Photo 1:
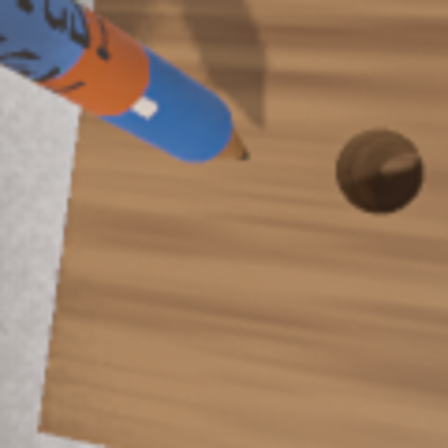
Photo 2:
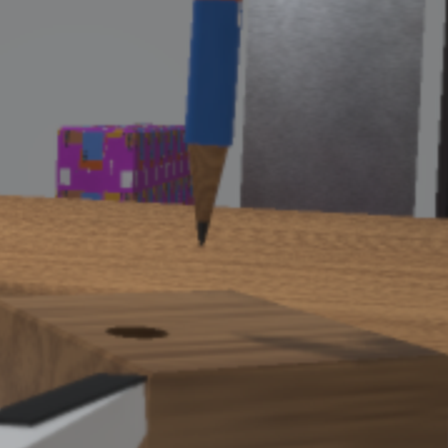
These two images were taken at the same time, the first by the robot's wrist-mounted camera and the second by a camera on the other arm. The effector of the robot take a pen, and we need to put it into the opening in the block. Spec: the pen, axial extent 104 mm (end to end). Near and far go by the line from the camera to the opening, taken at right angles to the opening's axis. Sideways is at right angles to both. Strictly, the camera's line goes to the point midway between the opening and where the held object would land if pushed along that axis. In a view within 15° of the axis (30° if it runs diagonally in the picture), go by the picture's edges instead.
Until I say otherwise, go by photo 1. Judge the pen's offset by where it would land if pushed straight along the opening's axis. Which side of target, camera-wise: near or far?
Far.
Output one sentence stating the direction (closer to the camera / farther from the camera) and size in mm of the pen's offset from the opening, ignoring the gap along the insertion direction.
The pen is 14 mm farther from the camera.
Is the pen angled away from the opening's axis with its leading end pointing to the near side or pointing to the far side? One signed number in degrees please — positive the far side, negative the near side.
-1.2
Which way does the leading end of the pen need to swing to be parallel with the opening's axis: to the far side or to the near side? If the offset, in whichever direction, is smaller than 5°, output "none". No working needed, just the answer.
none
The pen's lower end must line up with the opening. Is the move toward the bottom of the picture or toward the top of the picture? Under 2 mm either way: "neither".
up
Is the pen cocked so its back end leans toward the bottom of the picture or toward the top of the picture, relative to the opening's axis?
up
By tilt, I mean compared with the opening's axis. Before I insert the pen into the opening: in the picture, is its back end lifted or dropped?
Lifted
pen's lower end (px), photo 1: x=246, y=156
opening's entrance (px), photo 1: x=379, y=171
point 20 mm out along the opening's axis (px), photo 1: x=347, y=153
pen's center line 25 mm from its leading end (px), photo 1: x=190, y=122
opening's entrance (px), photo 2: x=137, y=332
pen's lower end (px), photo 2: x=201, y=245
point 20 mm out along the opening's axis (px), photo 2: x=141, y=240
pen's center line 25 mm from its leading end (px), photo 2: x=209, y=133
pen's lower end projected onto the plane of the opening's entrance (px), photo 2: x=197, y=328
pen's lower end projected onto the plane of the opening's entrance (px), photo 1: x=281, y=172
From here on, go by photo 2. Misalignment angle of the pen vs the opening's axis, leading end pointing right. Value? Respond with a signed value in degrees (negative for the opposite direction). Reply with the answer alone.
-1.4
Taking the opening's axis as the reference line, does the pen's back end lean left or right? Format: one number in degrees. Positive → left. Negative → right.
-1.4
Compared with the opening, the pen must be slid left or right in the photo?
Left
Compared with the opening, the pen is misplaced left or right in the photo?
Right
